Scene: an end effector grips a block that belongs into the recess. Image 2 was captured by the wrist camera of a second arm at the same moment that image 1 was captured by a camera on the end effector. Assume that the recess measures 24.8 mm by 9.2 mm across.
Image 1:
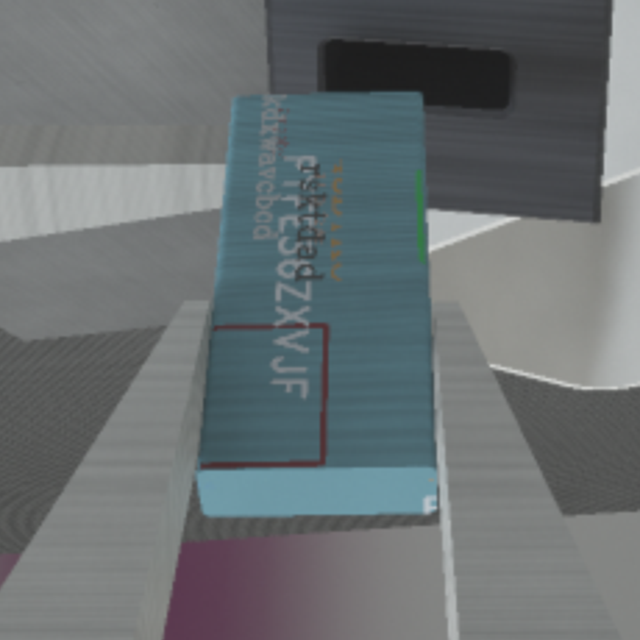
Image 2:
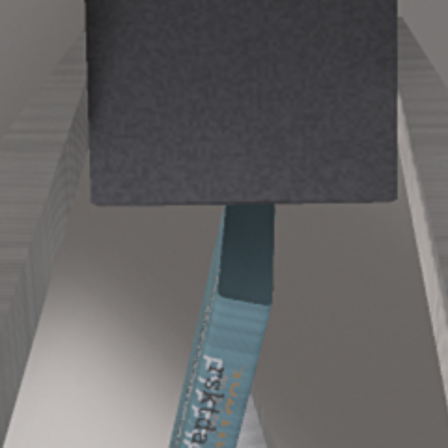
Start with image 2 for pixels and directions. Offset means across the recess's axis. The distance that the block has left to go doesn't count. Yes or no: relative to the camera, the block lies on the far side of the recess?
No
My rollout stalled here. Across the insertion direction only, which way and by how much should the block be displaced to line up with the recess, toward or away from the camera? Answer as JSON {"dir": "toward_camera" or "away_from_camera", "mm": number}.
{"dir": "away_from_camera", "mm": 9.5}
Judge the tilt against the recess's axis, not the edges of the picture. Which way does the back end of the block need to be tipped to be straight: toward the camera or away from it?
The back end needs to be tipped toward the camera.
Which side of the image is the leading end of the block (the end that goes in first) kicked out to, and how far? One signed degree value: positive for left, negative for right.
-12°
